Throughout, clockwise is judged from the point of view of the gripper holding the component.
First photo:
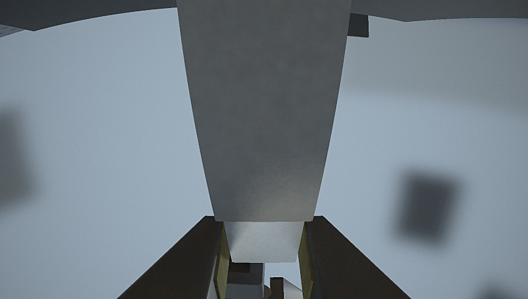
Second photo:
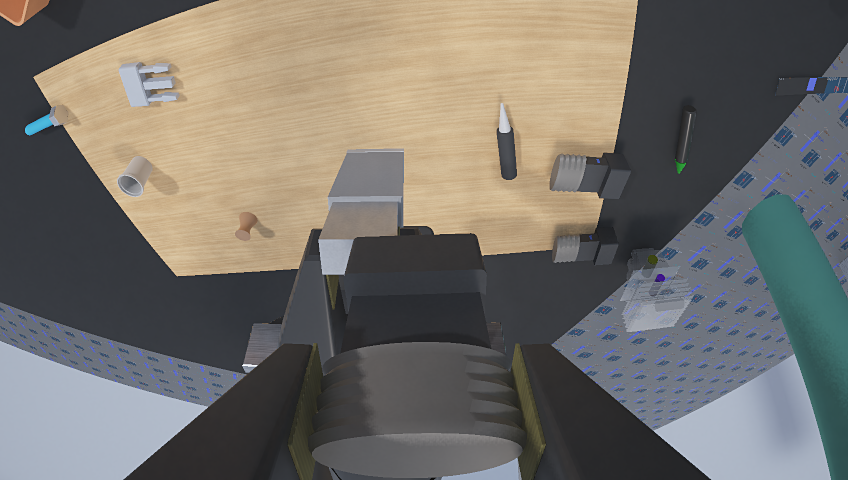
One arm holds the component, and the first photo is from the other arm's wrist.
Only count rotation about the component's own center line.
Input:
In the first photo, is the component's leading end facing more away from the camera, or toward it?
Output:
toward
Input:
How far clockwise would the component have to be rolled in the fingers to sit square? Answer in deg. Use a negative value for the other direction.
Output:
2
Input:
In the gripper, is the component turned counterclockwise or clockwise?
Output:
counterclockwise
